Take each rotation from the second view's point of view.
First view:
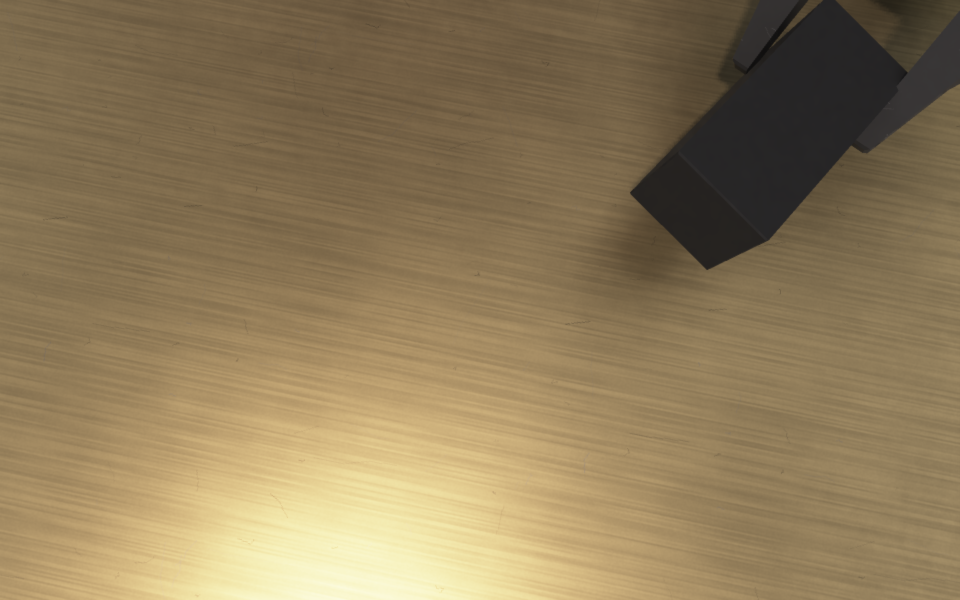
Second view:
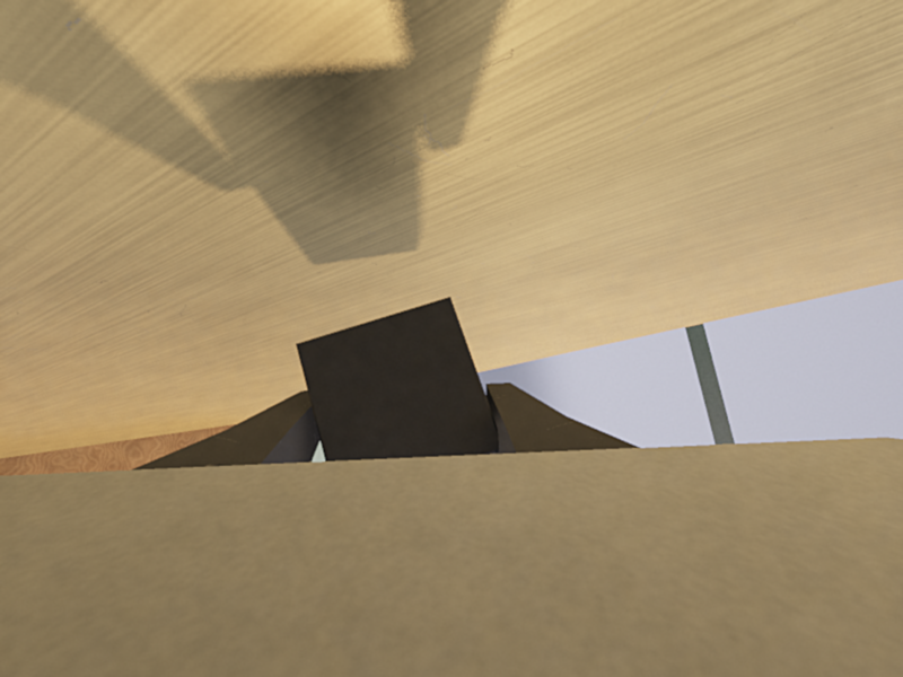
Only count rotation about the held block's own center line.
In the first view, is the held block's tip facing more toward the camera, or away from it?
toward
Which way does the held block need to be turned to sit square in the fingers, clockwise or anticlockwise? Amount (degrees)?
16.0° clockwise
